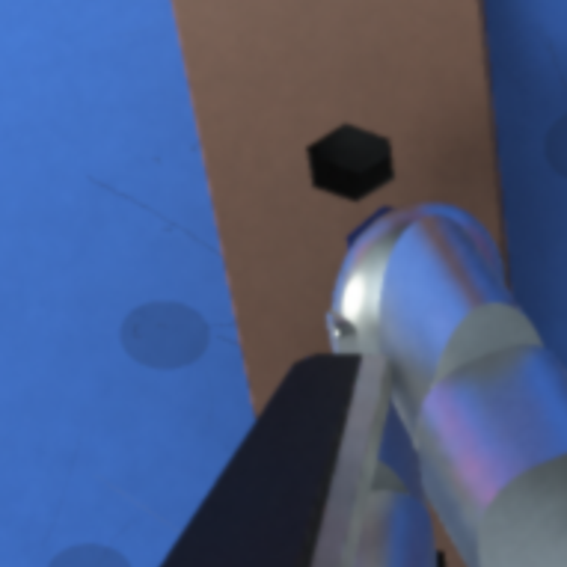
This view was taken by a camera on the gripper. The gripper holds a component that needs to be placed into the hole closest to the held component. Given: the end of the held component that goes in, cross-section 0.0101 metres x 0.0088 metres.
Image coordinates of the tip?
[387, 242]
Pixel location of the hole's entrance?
[351, 163]
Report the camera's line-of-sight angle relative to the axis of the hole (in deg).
33 degrees
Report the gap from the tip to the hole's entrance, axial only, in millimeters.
13.1 mm
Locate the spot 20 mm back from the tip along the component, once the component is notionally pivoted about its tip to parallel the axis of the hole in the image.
[375, 371]
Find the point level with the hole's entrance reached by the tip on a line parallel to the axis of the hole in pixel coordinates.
[394, 174]
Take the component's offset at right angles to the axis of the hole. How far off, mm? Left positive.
-5.0 mm
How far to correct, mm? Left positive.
5.0 mm
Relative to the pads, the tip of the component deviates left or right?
left
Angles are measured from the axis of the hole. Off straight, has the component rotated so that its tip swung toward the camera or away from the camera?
Away from the camera
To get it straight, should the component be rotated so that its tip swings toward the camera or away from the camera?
Toward the camera
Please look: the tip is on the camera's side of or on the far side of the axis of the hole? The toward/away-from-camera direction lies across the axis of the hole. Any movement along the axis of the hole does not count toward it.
far side
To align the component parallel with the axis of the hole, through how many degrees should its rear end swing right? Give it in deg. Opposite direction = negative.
-20
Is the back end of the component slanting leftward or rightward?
It slants rightward.
